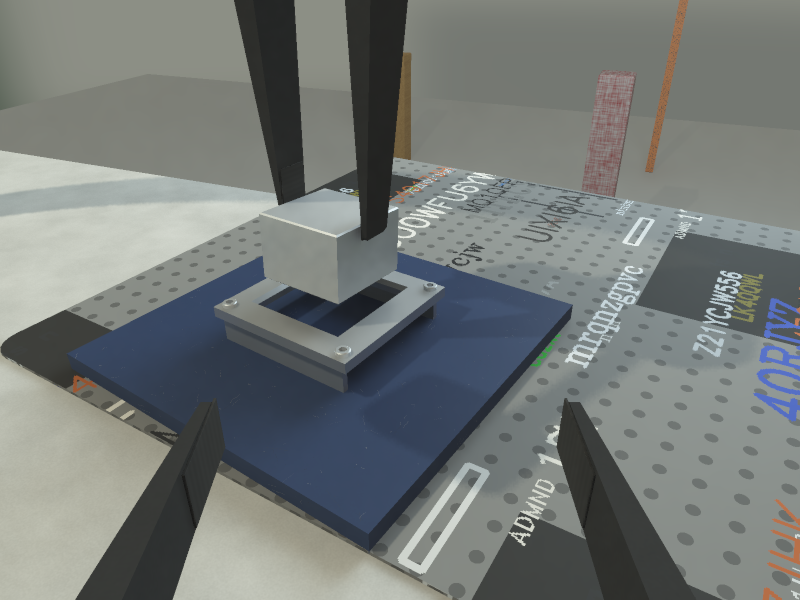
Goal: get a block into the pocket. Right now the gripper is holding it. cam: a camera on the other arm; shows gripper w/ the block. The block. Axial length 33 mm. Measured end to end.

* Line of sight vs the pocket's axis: 60°
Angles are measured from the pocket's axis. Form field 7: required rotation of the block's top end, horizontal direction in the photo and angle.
Left, 2°
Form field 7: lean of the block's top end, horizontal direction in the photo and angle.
Right, 2°
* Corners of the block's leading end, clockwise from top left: (266, 277), (326, 248), (395, 270), (338, 304)
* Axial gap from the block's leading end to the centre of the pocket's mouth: 0.0109 m
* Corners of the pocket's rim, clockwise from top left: (257, 300), (325, 261), (402, 287), (337, 333)
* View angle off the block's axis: 64°
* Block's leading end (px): (332, 273)
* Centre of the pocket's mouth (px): (331, 294)
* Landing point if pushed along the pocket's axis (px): (333, 293)
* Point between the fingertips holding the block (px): (332, 223)
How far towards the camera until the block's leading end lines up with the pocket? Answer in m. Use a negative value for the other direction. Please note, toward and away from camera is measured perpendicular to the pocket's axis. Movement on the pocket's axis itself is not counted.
0.0007
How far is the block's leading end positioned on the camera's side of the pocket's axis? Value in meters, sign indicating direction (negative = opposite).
-0.0007
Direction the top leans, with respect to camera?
Away from the camera.
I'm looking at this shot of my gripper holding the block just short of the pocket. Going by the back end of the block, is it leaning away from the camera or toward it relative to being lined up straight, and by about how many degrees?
Away from the camera, 2°
